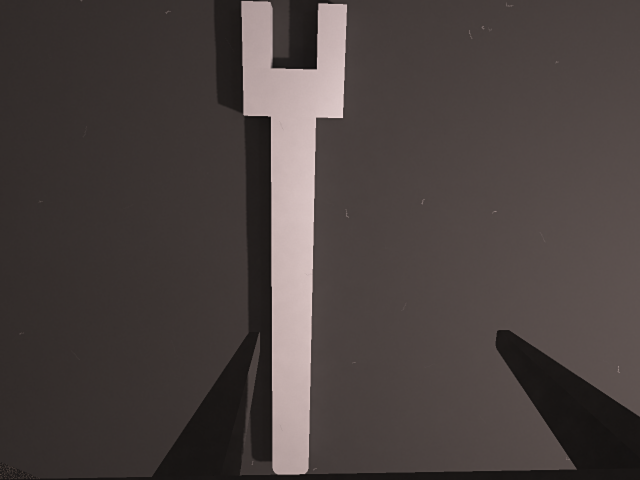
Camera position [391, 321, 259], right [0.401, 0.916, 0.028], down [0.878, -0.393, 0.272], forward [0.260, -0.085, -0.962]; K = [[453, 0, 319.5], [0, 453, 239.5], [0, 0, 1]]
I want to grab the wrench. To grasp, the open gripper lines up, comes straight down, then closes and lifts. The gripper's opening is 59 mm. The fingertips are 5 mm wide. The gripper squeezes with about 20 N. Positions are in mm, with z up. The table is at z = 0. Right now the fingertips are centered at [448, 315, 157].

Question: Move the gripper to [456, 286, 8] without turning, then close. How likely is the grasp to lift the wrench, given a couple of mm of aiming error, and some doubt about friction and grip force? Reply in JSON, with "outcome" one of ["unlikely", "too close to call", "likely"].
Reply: {"outcome": "likely"}

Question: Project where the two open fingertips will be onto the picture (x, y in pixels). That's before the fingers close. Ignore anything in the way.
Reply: [245, 243] and [348, 243]

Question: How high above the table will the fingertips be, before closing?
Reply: 8 mm
